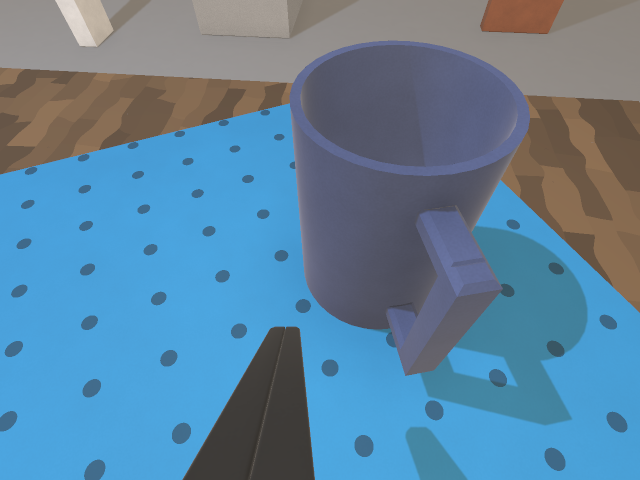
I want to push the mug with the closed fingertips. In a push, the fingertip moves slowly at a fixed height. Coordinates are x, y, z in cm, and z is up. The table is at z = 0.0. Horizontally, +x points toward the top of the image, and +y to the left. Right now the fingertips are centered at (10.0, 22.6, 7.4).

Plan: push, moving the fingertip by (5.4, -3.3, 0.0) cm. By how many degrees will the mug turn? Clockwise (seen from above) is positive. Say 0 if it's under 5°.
0

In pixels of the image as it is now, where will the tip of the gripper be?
(386, 189)

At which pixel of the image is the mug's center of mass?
(386, 222)

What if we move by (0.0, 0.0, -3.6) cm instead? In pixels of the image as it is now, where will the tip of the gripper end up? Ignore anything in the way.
(294, 372)

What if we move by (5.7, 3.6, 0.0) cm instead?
(196, 185)

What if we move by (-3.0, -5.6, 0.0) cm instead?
(534, 467)
